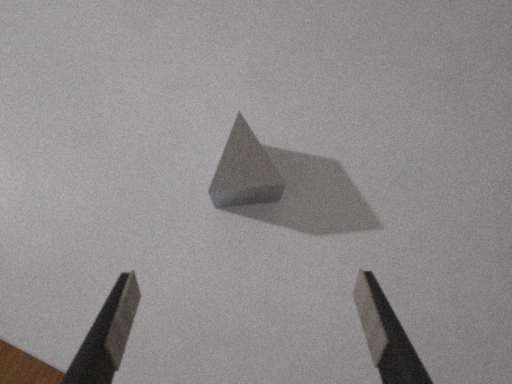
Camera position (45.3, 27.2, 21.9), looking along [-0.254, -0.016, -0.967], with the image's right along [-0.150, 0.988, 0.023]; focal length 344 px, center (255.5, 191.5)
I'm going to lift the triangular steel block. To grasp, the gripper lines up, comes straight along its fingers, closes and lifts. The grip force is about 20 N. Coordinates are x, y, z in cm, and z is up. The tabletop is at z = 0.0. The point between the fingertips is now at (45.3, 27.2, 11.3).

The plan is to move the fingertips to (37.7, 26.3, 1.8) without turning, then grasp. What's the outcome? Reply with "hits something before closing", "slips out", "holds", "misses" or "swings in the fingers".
holds

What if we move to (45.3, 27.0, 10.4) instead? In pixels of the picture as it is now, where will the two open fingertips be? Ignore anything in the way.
(140, 280) and (341, 278)

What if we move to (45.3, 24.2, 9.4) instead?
(69, 269) and (254, 268)

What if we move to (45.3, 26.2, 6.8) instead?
(147, 279) and (300, 278)

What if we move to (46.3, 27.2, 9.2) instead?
(149, 312) and (335, 311)

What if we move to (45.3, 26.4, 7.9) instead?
(144, 279) and (310, 278)

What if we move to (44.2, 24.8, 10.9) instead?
(77, 234) and (281, 233)
